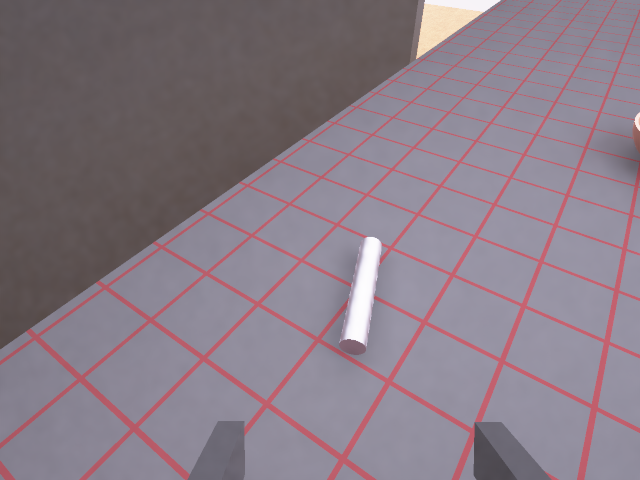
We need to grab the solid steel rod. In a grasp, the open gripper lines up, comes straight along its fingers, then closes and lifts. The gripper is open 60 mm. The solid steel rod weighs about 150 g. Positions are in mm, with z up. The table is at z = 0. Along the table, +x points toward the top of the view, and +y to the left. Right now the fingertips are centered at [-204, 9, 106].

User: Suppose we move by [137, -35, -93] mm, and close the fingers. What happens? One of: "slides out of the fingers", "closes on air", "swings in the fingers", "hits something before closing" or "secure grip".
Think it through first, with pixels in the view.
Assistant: Open fingertips: [343, 283] and [432, 283]
Their height above the table: 13 mm
Way in: clear.
The fingers overlap it by 14 mm from their tips.
Width at the pads: 16 mm
Once gripped, the pads press on it head-on.
Weight: about 150 g
Center of mass: [362, 290]
The pads can hold that.
Answer: secure grip

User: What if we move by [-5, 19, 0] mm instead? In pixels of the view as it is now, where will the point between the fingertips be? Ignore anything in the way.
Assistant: [284, 468]

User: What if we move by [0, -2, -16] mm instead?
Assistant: [363, 465]
